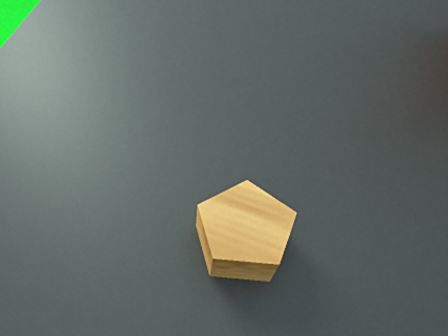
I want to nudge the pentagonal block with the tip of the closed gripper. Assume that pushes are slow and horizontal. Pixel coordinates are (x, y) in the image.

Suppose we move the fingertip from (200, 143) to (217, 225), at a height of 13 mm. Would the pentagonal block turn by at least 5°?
Yes
